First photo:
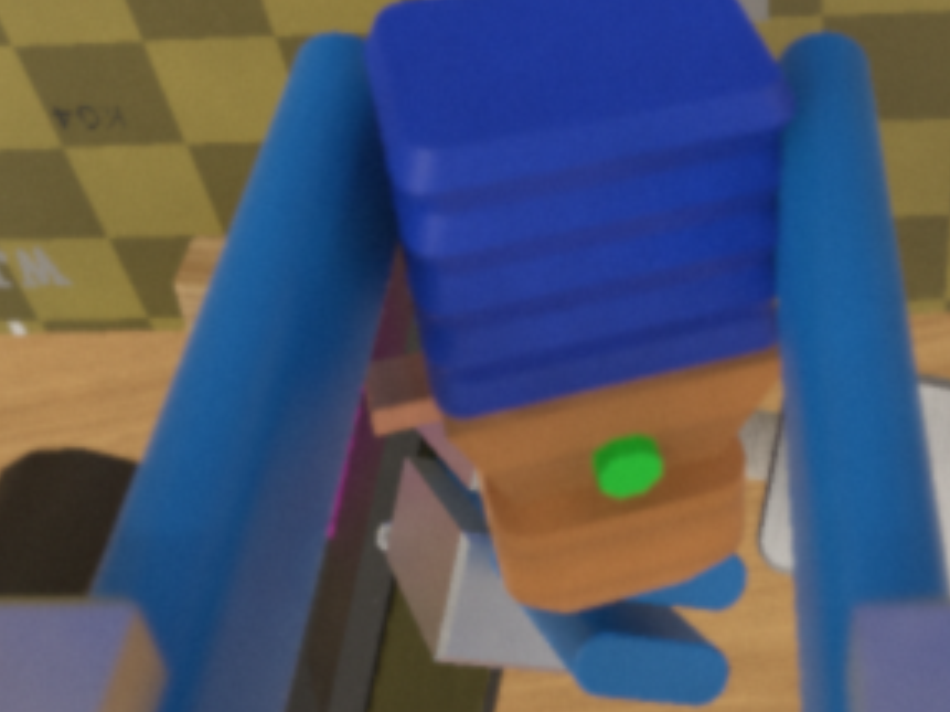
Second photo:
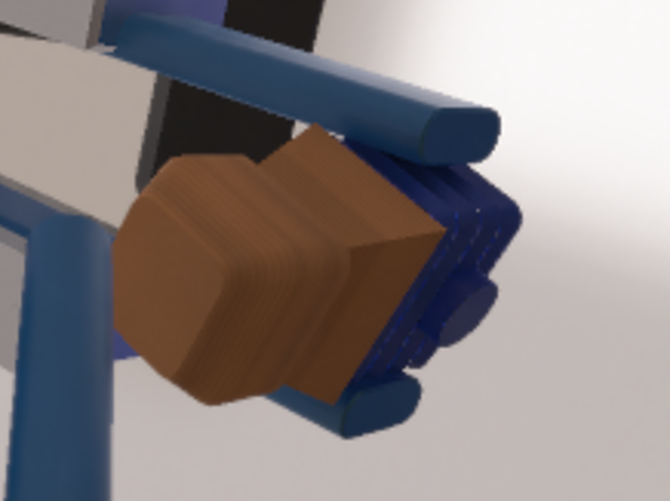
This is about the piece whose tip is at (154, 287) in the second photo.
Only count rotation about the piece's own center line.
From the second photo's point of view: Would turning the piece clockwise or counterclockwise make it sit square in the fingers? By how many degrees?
Counterclockwise, 18 degrees
